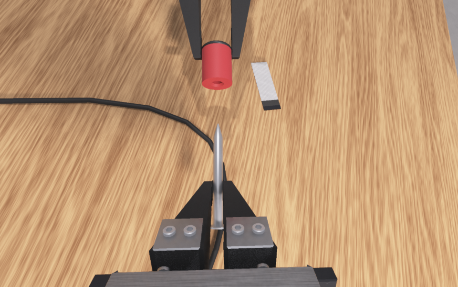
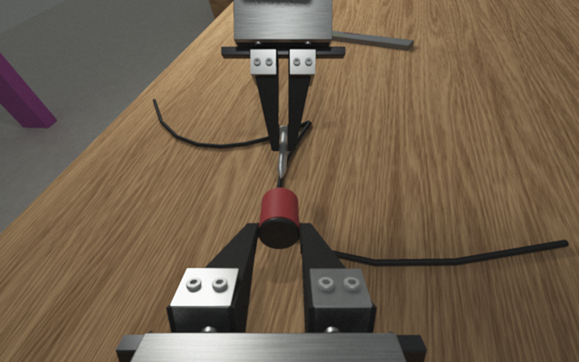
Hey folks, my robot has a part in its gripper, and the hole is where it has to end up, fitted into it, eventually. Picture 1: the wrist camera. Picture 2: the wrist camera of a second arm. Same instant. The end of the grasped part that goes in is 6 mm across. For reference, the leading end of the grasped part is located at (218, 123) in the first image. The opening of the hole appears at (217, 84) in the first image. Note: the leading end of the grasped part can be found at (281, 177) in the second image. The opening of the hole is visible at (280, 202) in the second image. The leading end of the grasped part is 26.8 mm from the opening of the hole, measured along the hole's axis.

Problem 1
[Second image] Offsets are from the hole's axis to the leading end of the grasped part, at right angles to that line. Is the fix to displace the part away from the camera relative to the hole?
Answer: No
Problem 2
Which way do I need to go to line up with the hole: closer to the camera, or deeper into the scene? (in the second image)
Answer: Closer to the camera.
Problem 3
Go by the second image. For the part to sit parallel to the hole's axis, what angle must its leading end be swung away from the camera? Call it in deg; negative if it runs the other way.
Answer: 1
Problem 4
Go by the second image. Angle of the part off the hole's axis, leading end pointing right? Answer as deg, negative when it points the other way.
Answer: -1
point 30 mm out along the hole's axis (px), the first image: (217, 128)
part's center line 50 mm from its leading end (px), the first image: (217, 202)
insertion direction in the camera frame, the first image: [-0.03, -0.98, 0.18]
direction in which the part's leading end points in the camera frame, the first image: [-0.01, -0.99, 0.17]
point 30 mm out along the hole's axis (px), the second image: (281, 172)
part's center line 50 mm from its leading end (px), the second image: (283, 141)
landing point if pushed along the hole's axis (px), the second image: (280, 204)
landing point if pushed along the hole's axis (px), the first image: (217, 85)
